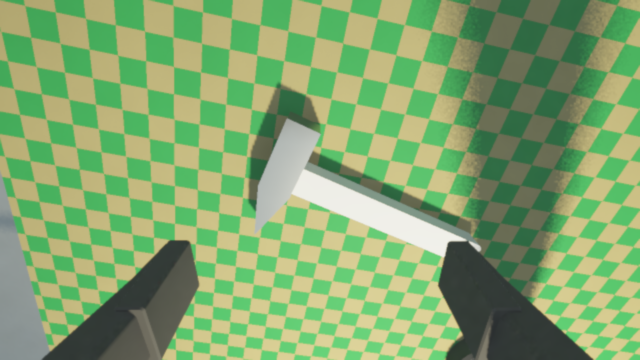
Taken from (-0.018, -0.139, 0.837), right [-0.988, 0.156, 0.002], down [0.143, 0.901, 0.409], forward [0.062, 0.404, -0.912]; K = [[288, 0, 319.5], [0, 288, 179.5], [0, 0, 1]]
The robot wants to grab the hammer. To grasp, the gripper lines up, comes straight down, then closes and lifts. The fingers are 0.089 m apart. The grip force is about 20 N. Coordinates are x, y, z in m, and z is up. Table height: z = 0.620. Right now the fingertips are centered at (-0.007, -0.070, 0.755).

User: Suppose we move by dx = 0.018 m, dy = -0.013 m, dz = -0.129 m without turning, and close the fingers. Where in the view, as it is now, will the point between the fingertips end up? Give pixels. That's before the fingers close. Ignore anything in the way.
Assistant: (293, 139)

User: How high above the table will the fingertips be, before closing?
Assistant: 0.006 m

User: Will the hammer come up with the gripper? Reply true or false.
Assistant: true
